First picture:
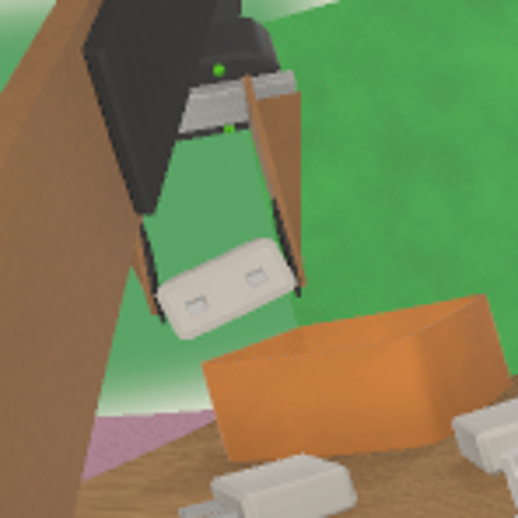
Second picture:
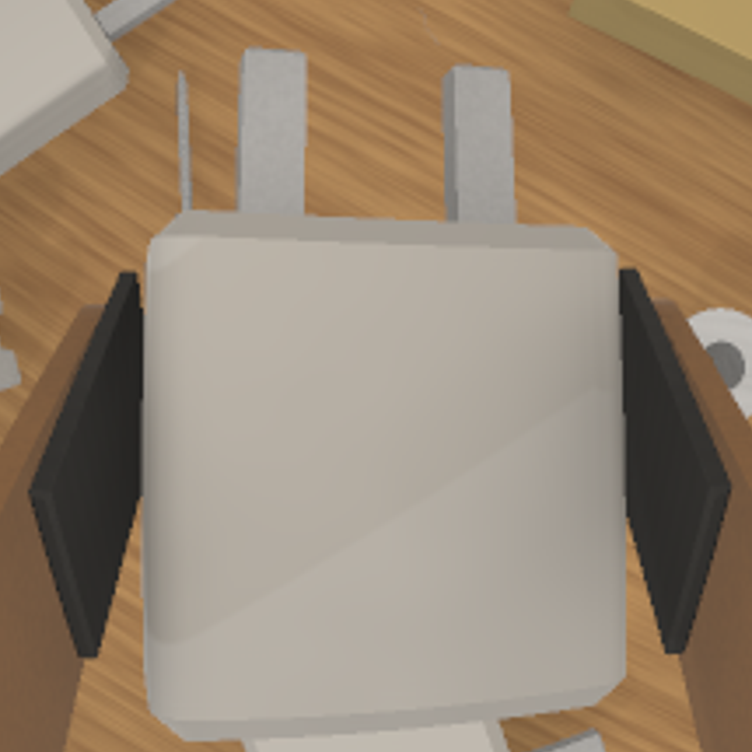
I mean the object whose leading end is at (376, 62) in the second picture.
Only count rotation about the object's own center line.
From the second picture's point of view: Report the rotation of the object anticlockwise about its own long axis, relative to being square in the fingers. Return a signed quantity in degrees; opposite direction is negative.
-15
